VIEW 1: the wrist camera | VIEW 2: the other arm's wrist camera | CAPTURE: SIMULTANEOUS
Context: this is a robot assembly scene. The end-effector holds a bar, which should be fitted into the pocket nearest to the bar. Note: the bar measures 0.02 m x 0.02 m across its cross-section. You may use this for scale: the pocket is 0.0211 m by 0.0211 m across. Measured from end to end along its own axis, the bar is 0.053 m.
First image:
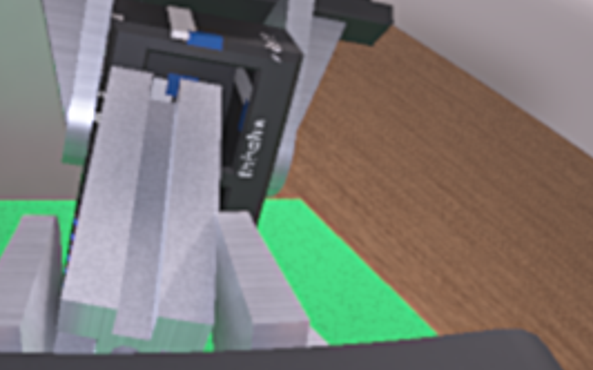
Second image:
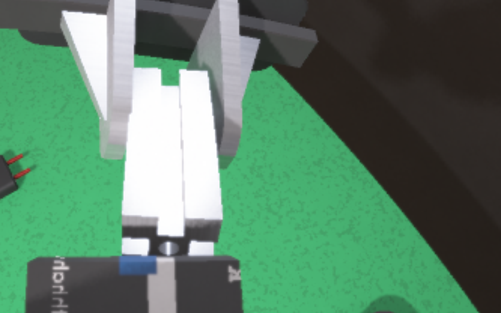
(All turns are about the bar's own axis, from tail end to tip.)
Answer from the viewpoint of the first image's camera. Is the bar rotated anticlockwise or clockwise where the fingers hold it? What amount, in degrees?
clockwise, 9 degrees

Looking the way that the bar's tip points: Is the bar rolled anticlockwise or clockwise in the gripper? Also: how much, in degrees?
clockwise, 9 degrees

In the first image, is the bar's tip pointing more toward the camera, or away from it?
away

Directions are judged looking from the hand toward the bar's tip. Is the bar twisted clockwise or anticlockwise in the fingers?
clockwise

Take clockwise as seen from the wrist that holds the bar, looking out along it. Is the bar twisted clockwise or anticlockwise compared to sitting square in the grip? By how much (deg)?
clockwise, 9 degrees
